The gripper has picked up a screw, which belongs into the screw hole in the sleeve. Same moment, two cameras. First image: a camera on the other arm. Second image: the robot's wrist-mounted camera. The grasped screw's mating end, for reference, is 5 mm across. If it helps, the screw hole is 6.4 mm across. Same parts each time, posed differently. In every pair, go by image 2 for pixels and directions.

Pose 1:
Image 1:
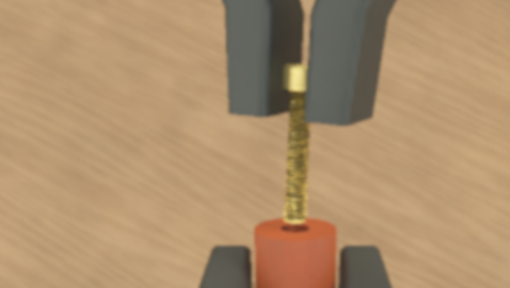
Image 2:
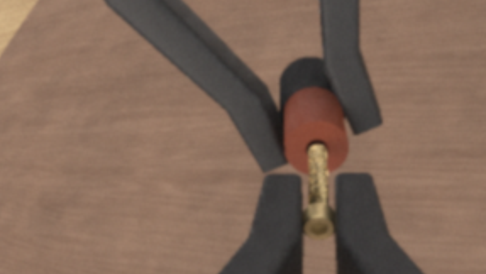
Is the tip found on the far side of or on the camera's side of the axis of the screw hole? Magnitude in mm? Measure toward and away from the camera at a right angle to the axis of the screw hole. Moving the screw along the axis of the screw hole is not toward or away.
0.3 mm to the camera's side
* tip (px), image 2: (317, 151)

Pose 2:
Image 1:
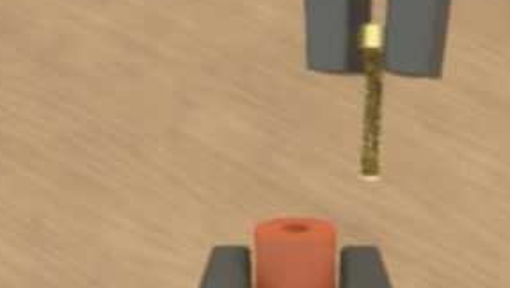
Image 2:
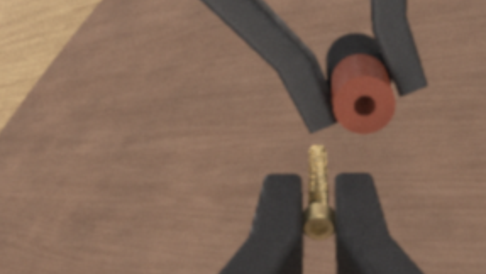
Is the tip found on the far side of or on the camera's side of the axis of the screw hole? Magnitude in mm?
7.8 mm to the far side
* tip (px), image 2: (317, 151)

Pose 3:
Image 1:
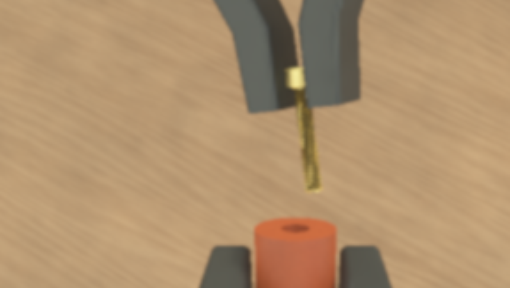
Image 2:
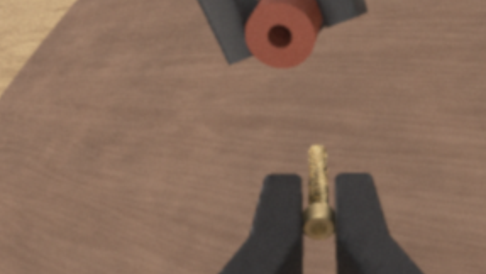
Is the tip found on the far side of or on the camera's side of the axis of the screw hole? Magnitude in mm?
29.4 mm to the far side
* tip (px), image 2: (317, 151)

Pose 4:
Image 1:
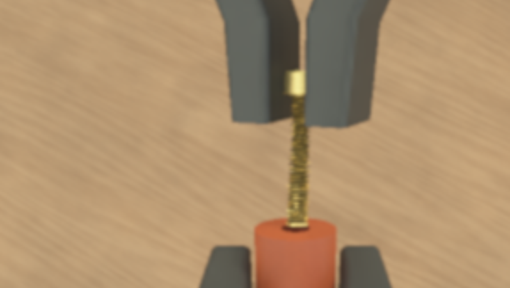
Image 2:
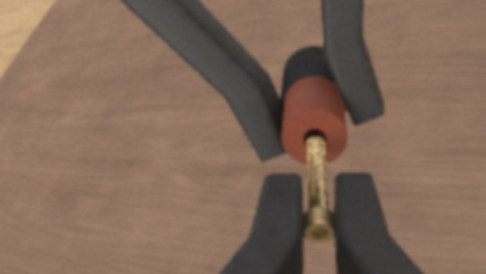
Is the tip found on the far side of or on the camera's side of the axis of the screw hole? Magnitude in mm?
1.3 mm to the far side
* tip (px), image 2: (315, 143)
